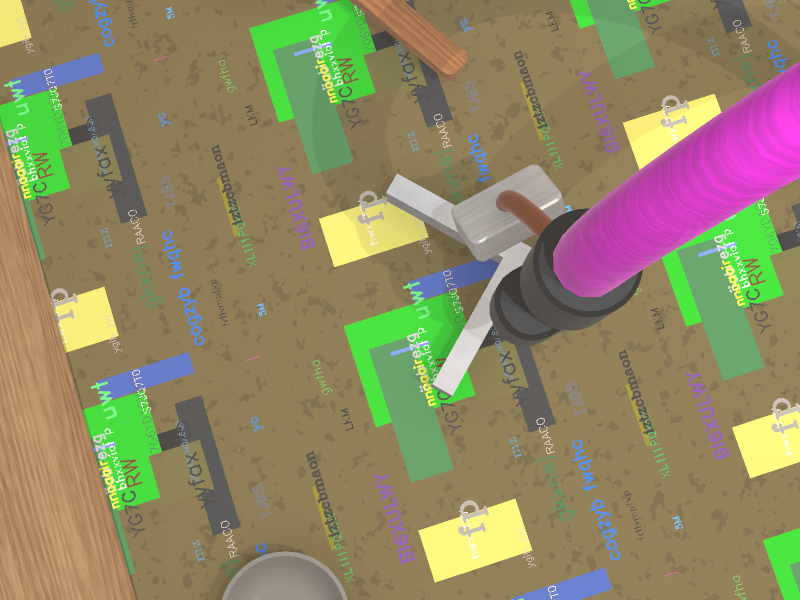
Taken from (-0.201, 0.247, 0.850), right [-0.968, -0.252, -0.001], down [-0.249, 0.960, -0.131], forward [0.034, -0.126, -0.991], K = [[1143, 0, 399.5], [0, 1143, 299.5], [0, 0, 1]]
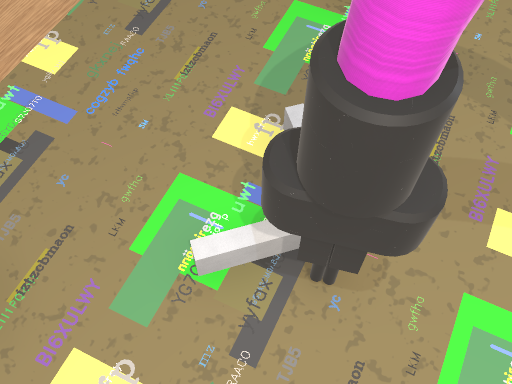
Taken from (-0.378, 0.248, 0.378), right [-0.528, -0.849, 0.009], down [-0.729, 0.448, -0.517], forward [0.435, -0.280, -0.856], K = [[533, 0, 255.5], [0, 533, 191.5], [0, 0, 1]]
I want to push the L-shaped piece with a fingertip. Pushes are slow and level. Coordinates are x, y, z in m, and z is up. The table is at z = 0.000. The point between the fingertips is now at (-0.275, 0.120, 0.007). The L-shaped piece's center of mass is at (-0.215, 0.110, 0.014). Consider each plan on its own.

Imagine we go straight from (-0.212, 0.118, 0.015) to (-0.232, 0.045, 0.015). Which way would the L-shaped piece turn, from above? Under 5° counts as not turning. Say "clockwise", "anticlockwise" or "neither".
neither

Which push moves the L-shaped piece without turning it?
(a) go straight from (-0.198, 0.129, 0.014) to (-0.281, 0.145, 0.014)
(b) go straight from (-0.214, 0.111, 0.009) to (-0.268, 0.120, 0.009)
(b)

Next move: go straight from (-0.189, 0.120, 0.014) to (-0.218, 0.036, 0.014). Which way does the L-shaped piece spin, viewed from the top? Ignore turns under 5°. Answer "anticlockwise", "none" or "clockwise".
clockwise

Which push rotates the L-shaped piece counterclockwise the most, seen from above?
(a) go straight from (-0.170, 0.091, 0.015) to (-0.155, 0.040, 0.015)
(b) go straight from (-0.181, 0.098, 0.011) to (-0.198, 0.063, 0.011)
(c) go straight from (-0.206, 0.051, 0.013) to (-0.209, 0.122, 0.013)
(c)

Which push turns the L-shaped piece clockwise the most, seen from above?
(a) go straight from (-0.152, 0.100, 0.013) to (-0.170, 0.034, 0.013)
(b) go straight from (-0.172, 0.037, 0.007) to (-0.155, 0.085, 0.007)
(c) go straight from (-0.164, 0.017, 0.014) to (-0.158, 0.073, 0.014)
(a)

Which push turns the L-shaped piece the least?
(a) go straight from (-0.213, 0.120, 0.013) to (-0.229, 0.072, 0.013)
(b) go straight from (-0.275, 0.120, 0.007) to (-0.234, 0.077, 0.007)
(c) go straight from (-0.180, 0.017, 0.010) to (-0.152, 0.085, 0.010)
(a)

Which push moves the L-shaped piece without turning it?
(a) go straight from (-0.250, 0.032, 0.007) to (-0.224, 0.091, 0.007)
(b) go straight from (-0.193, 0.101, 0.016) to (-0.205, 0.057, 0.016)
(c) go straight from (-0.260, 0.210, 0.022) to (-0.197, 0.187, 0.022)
(a)
